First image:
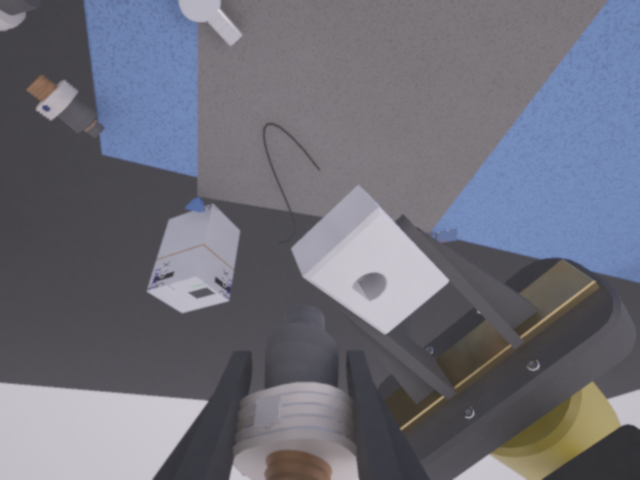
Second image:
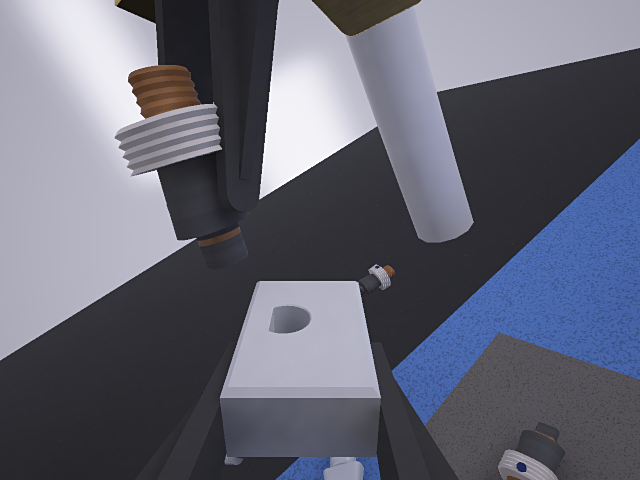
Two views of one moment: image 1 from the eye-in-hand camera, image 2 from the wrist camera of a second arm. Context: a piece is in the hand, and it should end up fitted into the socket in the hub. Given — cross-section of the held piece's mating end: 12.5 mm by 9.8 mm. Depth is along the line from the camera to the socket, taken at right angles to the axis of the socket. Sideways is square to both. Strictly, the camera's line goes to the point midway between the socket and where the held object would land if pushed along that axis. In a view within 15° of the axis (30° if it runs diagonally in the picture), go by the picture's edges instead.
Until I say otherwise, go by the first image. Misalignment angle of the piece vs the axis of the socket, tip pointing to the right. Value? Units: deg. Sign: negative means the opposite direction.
17
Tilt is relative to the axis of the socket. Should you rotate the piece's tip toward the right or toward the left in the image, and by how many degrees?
Toward the left, 17°
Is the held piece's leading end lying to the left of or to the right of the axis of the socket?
Left
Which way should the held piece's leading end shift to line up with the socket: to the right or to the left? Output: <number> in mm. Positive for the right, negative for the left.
22.8
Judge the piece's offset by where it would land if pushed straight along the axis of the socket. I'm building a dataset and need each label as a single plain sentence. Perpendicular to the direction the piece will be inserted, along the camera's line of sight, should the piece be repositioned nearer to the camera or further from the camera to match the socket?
It should be repositioned further from the camera.
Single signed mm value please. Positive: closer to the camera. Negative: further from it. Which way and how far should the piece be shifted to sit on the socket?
-9.6
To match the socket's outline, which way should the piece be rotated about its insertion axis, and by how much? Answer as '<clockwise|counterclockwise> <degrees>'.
counterclockwise 15
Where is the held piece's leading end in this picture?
(303, 317)
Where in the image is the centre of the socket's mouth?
(369, 288)
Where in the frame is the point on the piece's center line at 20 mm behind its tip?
(302, 378)
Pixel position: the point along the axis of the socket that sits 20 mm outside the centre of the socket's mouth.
(395, 331)
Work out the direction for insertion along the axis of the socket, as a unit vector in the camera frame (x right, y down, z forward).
[-0.29, -0.53, 0.80]
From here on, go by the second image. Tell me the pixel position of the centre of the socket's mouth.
(285, 317)
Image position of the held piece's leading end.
(228, 261)
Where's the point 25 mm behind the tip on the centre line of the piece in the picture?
(197, 178)
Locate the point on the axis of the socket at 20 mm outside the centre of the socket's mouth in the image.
(282, 246)
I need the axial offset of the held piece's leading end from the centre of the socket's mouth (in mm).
8.0
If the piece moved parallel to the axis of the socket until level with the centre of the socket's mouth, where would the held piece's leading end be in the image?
(230, 285)
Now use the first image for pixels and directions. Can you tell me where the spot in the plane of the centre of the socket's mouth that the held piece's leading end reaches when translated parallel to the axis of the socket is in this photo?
(297, 300)
